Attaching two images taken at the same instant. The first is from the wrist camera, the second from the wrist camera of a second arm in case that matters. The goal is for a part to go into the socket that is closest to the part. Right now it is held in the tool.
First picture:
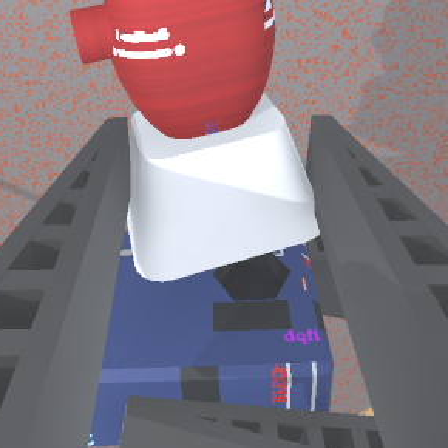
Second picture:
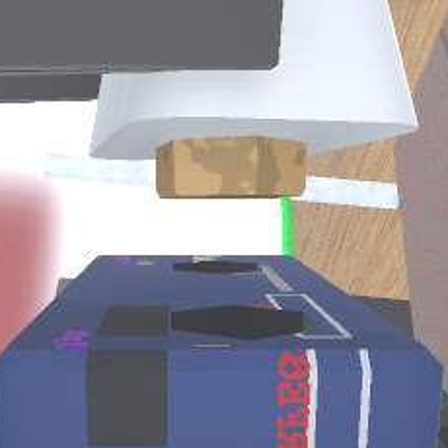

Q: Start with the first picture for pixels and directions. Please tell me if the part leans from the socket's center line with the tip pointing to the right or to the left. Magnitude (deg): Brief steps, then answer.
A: Tip at (222, 233)
50 mm back along its center line: (191, 30)
If it were straight, that would be at (209, 27)
The difference has a component of 18.1 px to the left
At about 5.42 px/mm, that's 18.1 / 5.42 = 3.3 mm
Its tail end leans asin(3.3 / 50) = 4° that way, so its tip points to the right
Final answer: 4° right
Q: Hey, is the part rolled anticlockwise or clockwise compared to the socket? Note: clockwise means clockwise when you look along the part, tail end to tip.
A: Anticlockwise
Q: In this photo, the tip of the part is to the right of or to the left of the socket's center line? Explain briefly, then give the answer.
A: Tip at (222, 233), socket at (251, 272)
Gap along the axis ≈ 14.4 mm
Pushed straight in, it lands at (225, 277)
Its miss has a component of 26.5 px to the left
Scale that way ≈ 4.05 px/mm
Offset = 26.5 / 4.05 = 6.5 mm
Final answer: Left
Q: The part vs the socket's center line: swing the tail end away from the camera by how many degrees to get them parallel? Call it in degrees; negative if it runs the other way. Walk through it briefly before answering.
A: Tip at (222, 233)
50 mm back along its center line: (191, 30)
If it were straight, that would be at (209, 27)
The difference has a component of 1.0 px nearer to the camera
At about 1.84 px/mm, that's 1.0 / 1.84 = 0.5 mm
Its tail end leans asin(0.5 / 50) = 1° that way, so its tip points further from the camera
Final answer: 1
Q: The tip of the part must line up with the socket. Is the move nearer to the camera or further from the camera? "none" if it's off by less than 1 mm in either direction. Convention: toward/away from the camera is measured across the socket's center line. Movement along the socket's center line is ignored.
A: Further
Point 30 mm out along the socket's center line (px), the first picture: (248, 174)
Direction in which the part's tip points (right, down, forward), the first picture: [0.14, 0.86, 0.50]
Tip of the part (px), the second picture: (228, 197)
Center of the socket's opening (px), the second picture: (241, 320)
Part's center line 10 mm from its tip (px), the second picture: (228, 115)
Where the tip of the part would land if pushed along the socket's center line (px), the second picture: (226, 309)
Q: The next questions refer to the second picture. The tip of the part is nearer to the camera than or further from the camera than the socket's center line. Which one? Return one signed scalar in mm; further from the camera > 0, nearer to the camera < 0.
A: 6.4
